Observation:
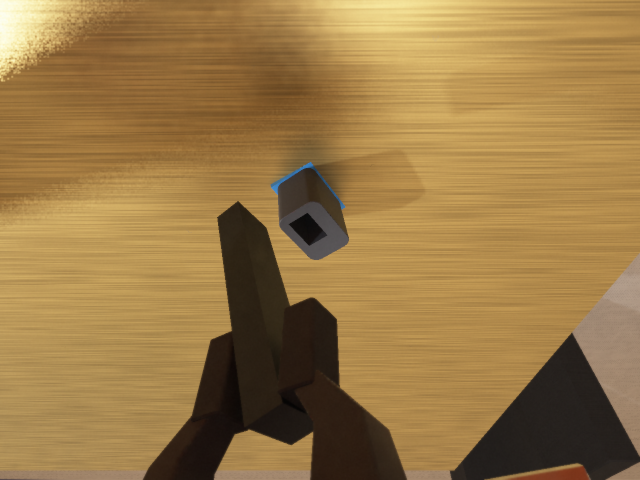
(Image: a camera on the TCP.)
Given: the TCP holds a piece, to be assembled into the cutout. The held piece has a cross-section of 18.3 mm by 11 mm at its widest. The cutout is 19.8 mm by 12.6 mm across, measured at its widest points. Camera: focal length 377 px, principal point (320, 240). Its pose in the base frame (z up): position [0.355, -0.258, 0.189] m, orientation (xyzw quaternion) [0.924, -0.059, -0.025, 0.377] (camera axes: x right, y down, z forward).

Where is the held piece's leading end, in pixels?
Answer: (242, 222)
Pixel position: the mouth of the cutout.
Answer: (308, 229)
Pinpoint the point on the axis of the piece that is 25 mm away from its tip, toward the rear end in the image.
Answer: (250, 260)
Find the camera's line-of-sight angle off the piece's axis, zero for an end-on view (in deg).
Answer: 34
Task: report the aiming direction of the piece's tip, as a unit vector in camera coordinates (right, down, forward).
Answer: [-0.28, -0.59, 0.76]
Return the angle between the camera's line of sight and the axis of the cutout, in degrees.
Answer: 39
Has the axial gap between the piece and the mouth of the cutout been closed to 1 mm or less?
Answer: no
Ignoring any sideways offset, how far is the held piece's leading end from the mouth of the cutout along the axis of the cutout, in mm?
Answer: 34.2 mm
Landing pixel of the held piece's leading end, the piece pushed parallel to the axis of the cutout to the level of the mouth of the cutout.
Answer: (245, 179)
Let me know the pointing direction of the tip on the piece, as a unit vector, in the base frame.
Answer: [-0.29, -0.07, -0.95]
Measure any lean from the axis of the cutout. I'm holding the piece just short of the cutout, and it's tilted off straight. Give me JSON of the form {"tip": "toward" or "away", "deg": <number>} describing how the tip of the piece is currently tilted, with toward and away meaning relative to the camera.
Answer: {"tip": "away", "deg": 3}
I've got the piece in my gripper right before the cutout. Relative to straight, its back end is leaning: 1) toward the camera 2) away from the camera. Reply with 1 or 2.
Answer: 1
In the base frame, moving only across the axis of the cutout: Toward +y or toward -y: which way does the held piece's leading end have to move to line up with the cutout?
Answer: -y
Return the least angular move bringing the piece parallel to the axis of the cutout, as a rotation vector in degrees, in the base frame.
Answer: [1, -10, 0]
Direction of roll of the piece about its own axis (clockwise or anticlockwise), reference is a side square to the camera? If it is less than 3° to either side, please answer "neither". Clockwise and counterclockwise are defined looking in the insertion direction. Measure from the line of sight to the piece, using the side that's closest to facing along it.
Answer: anticlockwise
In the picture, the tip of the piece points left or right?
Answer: left
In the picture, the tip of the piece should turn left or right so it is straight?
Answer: right
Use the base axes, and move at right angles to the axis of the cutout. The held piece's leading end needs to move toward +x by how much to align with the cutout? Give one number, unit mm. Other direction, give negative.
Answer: 25.0
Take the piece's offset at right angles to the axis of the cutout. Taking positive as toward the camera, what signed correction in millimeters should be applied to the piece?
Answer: -32.8 mm
